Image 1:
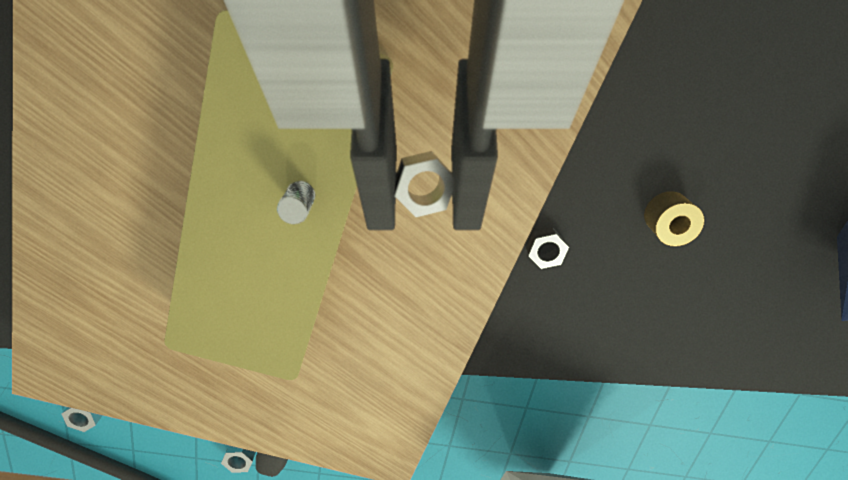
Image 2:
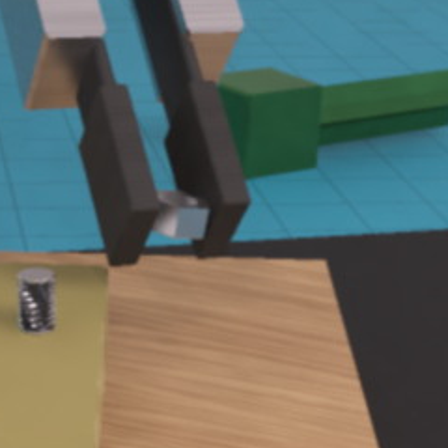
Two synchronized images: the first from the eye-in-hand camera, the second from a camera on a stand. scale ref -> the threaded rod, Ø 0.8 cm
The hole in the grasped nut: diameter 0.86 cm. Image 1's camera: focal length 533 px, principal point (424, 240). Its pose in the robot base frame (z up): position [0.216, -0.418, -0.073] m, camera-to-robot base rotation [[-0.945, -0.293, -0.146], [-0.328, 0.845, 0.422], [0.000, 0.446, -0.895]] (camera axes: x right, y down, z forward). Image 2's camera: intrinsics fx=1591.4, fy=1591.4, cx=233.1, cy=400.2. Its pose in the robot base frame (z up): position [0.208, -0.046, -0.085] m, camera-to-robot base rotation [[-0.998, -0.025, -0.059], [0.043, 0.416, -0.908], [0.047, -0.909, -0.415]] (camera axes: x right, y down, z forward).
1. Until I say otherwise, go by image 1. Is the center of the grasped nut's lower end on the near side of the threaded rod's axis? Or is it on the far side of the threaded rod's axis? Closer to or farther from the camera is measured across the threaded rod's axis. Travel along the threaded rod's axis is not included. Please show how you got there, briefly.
Image 1: leading end at (421, 178), threaded rod at (291, 211)
Image 2: leading end at (173, 229), threaded rod at (36, 273)
Let g be the gap along the axis, d the offset away from image 1's camera, and s the offset to the right in image 1
s ≈ 28.1 mm
In image 1 it looks -21.7 mm out along the axis: 0.45 g + 0.87 d - 0.2 s = -21.7
In image 2 it looks 9.8 mm out along the axis: 0.94 g - 0.34 d - 0.03 s = 9.8
Solving: g = 3.9 mm, d = -20.5 mm
So: near side
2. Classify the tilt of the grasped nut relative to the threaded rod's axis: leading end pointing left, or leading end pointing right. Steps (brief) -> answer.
Leading end at (421, 178)
10 mm back along its center line: (428, 193)
If it were straight, that would be at (421, 194)
The difference has a component of 6.8 px right
At about 4.4 px/mm, that's 6.8 / 4.4 = 1.5 mm
Its back end leans asin(1.5 / 10) = 9° that way, so its leading end points left
So: left
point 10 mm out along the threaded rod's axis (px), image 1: (282, 227)
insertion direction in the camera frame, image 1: [0.00, -0.45, 0.89]
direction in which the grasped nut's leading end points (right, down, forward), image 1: [-0.16, -0.44, 0.88]
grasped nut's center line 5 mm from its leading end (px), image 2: (177, 207)
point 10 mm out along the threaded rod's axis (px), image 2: (36, 227)
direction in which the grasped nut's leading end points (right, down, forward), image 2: [-0.20, 0.91, 0.35]
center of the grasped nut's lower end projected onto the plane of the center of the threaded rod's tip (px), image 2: (172, 245)
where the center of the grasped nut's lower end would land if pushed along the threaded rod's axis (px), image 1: (421, 173)
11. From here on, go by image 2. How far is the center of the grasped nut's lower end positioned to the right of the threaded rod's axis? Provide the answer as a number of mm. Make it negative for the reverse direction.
28.7
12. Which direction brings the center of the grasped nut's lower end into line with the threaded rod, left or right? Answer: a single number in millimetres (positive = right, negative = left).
-28.7
